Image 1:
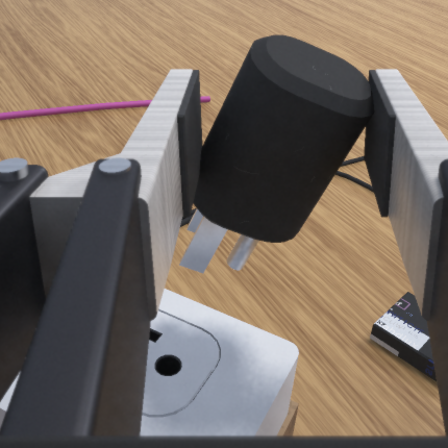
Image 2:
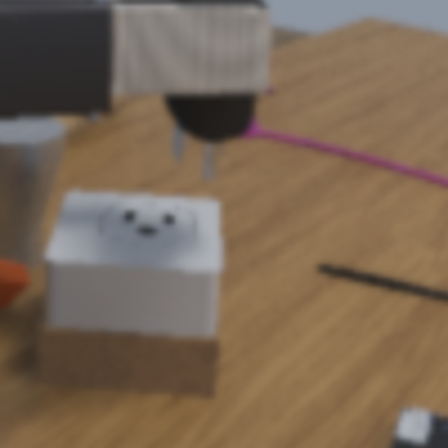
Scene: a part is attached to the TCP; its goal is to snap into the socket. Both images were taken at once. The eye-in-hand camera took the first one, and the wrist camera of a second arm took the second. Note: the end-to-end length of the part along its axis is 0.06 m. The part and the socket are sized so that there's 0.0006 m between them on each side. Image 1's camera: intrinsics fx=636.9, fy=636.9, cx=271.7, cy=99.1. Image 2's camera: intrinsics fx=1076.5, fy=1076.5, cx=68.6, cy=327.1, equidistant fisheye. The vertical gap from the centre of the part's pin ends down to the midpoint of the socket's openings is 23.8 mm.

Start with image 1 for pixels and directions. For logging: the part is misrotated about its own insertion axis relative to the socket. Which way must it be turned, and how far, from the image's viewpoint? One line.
clockwise 24 degrees
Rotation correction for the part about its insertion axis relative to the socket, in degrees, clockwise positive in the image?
+24
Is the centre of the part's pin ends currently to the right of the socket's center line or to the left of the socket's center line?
right
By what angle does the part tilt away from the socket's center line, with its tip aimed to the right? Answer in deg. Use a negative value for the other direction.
-17
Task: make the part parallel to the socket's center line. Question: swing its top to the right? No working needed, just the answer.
no
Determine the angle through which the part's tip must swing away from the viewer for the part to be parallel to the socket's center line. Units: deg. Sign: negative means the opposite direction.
-8
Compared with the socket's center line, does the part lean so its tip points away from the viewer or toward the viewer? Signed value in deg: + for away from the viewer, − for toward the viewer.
8
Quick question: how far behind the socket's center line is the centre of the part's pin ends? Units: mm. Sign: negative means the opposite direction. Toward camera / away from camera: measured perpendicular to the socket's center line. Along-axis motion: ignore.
10.5
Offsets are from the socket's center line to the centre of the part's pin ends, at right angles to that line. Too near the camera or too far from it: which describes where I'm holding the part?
Too far from it.
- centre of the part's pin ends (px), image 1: [213, 256]
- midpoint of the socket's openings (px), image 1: [148, 355]
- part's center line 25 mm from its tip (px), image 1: [252, 186]
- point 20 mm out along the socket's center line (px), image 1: [152, 294]
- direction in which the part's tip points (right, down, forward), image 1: [-0.42, 0.78, 0.46]
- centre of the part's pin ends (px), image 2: [202, 165]
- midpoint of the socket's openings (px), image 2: [148, 223]
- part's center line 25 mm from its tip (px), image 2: [210, 98]
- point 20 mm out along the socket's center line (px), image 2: [151, 164]
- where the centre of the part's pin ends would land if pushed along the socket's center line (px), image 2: [197, 236]
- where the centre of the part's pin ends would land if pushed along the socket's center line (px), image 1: [205, 327]
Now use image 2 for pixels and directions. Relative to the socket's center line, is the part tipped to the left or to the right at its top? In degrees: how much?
1 deg right
